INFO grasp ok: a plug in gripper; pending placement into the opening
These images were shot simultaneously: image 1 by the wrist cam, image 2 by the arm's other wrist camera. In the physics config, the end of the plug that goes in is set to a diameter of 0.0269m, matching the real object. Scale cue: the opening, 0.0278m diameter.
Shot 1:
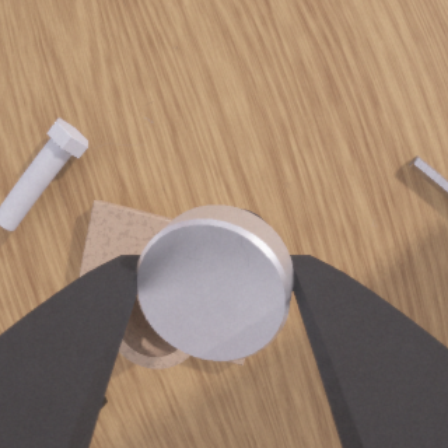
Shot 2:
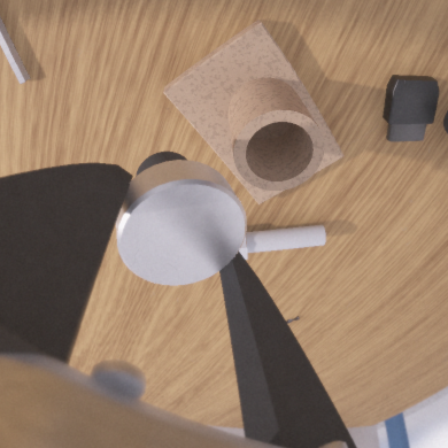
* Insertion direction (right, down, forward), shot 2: [0.07, -0.61, 0.79]
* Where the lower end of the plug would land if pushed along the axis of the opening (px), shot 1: [240, 238]
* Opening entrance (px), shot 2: [280, 153]

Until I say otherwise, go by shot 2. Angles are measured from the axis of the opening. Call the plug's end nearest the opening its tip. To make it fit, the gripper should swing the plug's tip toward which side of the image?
Right
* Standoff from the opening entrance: 13 mm
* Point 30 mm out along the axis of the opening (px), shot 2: [295, 200]
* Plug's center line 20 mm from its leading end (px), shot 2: [174, 207]
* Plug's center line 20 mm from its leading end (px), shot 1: [224, 267]
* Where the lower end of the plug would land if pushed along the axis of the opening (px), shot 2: [168, 160]

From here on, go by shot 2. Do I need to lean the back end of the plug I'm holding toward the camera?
No.

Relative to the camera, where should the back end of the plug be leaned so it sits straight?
Away from the camera
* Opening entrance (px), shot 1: [151, 322]
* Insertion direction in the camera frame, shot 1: [0.12, -0.10, 0.99]
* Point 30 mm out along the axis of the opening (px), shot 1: [125, 351]
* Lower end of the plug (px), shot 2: [165, 178]
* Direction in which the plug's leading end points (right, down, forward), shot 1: [0.24, -0.33, 0.91]

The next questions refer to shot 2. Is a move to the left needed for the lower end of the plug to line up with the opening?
No

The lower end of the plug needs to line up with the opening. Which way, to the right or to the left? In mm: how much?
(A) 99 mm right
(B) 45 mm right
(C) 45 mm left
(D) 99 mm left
B
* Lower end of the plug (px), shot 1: [238, 242]
